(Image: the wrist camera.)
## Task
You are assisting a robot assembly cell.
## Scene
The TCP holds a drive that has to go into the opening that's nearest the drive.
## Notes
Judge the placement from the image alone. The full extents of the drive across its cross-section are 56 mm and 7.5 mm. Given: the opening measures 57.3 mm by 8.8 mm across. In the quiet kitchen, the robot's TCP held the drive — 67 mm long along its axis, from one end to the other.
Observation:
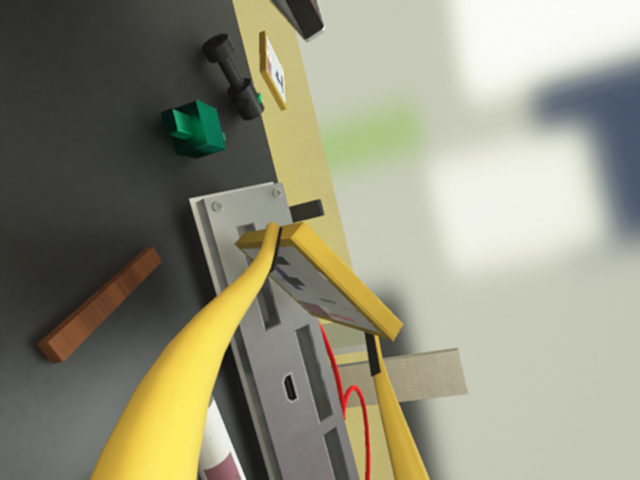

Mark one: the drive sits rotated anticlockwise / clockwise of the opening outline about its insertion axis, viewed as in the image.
anticlockwise
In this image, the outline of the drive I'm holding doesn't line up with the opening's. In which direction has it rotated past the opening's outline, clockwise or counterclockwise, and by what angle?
Counterclockwise, 32°.
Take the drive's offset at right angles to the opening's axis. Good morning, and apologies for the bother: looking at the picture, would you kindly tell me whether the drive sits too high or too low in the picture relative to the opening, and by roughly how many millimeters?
Too high, by 1.4 mm
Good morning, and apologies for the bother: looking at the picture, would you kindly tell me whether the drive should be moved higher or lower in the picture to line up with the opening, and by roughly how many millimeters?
Lower, by 1.4 mm
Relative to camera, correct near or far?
Near
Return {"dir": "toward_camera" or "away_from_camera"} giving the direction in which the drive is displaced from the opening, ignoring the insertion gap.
{"dir": "away_from_camera"}
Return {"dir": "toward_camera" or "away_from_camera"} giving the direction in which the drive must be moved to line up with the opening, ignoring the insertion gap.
{"dir": "toward_camera"}
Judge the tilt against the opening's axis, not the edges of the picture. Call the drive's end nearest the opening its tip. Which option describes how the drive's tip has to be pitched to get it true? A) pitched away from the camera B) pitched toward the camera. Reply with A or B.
B
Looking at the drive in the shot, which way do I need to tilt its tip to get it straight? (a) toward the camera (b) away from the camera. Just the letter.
a
